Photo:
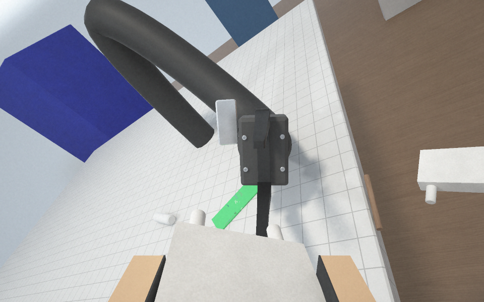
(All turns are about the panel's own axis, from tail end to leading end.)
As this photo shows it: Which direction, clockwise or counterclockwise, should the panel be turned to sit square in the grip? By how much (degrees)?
16° counterclockwise
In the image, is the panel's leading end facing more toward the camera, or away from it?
Away
